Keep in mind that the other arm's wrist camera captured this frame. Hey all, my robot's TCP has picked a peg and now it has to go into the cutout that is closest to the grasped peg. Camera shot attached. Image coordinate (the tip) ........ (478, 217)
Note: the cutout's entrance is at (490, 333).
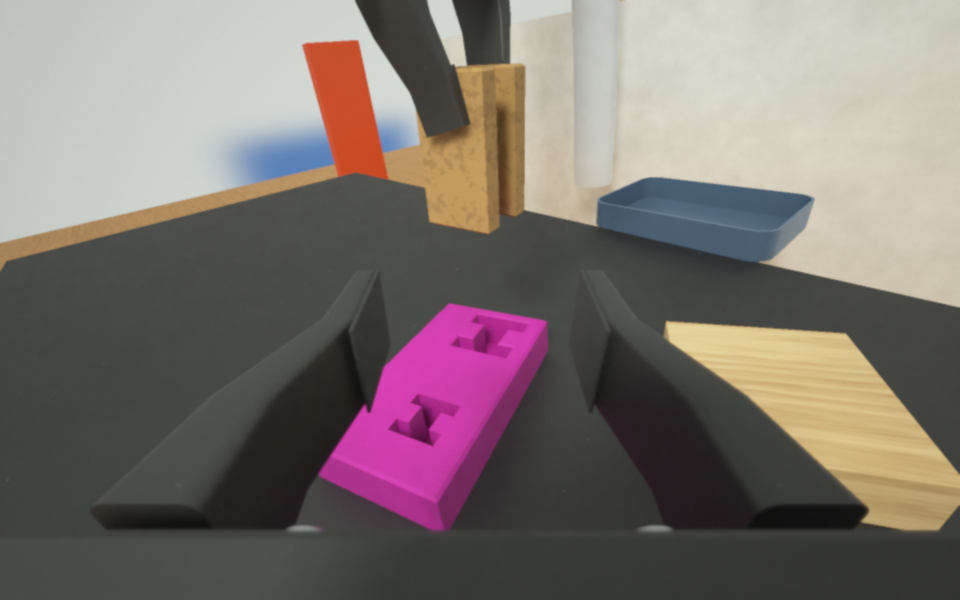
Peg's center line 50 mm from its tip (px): (472, 121)
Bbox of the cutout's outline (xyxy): [453, 313, 526, 356]
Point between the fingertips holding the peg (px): (474, 122)
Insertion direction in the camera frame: [0.10, 0.86, 0.50]
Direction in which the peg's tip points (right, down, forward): [0.05, 0.85, 0.53]
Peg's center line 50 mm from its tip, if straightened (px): (467, 121)
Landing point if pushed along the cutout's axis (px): (490, 332)

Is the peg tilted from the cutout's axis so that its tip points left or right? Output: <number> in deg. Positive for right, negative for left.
-2.7

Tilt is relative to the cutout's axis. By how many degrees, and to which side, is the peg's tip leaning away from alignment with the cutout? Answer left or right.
2.7 degrees, left

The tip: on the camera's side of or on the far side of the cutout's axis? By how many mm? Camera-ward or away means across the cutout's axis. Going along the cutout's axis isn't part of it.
Far side, 1.2 mm

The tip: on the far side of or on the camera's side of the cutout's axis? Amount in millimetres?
Far side, 1.2 mm

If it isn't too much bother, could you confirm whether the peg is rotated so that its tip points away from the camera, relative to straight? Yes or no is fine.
Yes

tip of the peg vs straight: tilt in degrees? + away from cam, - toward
+1.5°

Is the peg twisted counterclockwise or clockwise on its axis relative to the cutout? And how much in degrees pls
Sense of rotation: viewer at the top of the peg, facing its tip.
Clockwise, 6.3 degrees

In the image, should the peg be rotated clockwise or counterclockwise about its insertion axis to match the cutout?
counterclockwise

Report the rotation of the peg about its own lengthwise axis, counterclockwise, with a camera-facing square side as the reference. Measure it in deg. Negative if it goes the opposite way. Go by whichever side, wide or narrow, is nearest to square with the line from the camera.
-34.4
